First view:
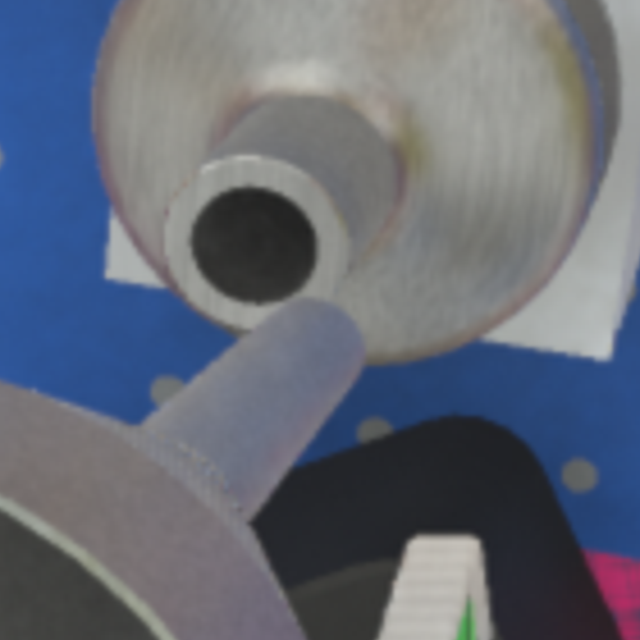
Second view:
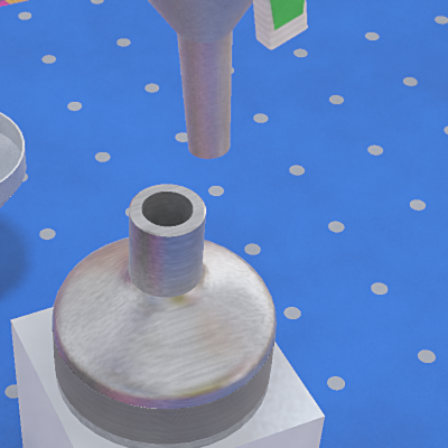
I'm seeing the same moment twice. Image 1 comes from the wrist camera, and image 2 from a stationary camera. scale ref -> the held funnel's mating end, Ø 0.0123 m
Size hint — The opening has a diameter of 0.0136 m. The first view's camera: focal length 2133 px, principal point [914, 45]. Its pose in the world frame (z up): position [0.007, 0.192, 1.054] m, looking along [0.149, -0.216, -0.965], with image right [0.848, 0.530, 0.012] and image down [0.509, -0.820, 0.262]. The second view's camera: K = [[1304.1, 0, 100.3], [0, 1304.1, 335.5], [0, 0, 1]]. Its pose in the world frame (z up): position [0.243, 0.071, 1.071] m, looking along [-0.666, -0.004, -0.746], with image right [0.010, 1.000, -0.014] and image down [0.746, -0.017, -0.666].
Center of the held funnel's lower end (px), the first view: [314, 346]
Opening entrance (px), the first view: [254, 246]
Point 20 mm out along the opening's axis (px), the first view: [195, 318]
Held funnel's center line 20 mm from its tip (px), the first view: [223, 442]
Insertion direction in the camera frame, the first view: [-0.01, -0.26, 0.96]
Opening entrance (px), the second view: [167, 208]
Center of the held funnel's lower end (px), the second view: [209, 146]
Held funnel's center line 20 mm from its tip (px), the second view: [206, 73]
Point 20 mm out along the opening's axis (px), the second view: [169, 149]
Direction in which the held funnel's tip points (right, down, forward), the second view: [0.09, 0.73, 0.67]
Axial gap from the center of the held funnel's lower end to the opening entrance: 30 mm
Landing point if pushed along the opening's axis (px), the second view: [203, 238]
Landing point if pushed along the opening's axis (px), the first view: [387, 234]
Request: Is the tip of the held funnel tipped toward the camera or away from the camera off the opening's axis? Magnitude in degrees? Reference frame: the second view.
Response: Toward, 5°
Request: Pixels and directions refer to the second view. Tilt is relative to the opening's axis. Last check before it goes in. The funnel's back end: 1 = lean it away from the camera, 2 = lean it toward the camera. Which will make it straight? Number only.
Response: 2
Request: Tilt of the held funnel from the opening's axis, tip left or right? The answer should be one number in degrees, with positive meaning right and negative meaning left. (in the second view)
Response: 5
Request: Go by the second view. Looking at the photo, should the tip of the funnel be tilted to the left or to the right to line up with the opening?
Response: To the left.
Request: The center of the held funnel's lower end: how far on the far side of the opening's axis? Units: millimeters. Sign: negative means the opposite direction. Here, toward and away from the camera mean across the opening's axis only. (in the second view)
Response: -11
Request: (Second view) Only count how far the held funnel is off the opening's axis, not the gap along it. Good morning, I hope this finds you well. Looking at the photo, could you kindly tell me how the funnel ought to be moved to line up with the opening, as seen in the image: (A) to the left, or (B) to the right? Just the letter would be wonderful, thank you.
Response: A
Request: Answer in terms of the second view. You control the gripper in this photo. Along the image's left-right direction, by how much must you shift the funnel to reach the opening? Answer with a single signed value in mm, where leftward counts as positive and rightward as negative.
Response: +10 mm
